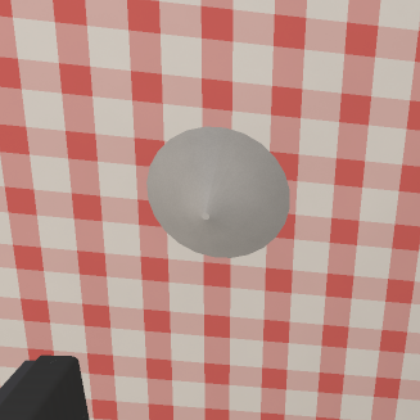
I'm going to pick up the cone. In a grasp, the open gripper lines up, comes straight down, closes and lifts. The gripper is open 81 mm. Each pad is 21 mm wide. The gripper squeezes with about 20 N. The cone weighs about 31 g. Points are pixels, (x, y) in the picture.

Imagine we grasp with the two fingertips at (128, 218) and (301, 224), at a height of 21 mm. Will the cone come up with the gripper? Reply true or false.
false
